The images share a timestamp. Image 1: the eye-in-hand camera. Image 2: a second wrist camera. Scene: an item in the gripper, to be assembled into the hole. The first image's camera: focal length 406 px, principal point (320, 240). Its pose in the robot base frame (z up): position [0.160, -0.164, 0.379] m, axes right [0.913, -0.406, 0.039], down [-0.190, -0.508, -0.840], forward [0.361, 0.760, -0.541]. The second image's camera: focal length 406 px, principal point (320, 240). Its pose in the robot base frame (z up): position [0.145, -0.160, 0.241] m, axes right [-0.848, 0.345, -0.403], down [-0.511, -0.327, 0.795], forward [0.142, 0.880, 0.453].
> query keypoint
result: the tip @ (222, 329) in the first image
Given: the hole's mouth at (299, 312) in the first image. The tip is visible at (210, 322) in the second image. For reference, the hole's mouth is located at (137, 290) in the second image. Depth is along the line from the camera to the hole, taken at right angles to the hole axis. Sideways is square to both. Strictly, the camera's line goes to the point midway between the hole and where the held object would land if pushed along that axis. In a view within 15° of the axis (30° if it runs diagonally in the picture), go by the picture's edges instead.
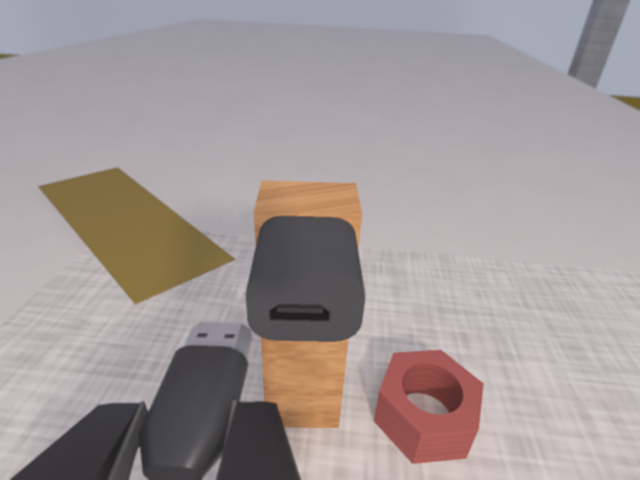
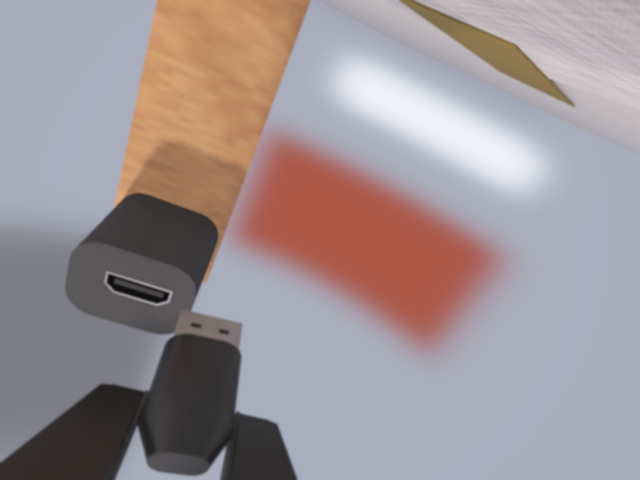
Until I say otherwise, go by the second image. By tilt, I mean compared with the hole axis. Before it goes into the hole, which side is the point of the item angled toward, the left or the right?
It's angled toward the left.
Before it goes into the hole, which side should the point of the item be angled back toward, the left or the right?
It should be angled back toward the right.
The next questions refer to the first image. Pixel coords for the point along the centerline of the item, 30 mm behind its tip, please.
(178, 455)
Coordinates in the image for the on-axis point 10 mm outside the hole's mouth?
(298, 343)
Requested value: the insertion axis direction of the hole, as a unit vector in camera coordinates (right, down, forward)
[-0.01, -0.54, 0.84]
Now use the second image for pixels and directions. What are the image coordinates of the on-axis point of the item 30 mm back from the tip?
(182, 445)
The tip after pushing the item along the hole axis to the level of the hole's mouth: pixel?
(214, 309)
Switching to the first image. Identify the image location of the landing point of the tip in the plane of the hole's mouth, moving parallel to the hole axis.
(225, 315)
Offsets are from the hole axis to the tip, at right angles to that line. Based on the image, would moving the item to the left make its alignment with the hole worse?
Yes
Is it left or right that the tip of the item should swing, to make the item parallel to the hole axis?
left
